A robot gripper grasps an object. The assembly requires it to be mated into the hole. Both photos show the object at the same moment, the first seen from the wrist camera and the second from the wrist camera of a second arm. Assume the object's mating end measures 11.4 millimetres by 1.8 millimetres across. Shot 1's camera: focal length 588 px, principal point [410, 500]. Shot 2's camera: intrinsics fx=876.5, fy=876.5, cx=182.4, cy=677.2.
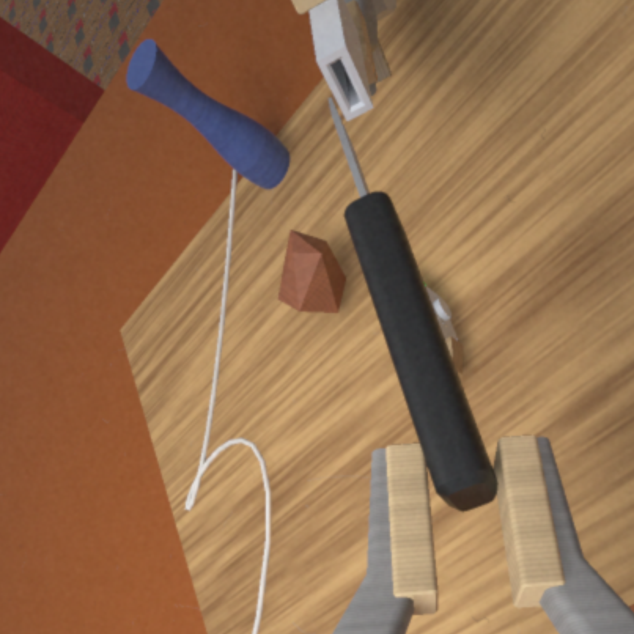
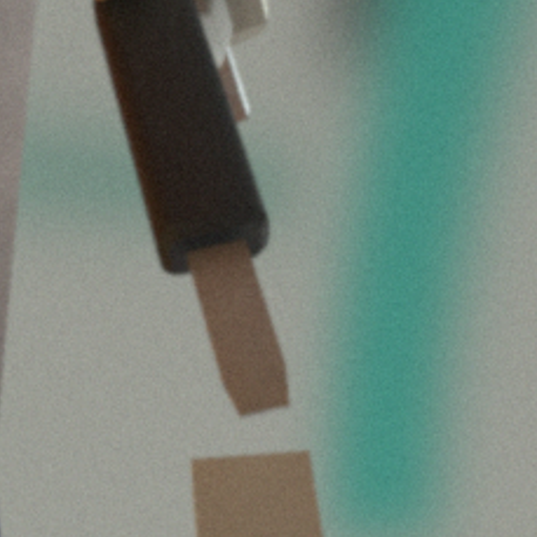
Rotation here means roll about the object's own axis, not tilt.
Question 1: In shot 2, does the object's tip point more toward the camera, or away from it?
toward
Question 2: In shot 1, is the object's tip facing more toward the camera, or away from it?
away
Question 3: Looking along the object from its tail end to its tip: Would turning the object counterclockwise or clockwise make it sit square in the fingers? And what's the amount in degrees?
clockwise, 15°
